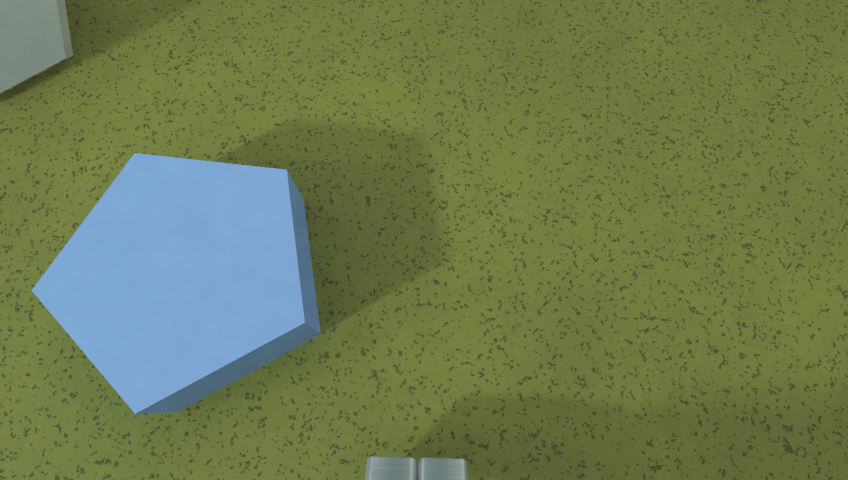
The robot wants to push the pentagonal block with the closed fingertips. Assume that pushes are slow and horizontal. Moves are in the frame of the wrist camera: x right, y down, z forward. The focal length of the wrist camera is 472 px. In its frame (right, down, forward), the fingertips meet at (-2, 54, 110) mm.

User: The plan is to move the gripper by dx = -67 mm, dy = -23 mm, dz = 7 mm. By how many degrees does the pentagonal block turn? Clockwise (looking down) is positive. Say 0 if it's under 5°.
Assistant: 29
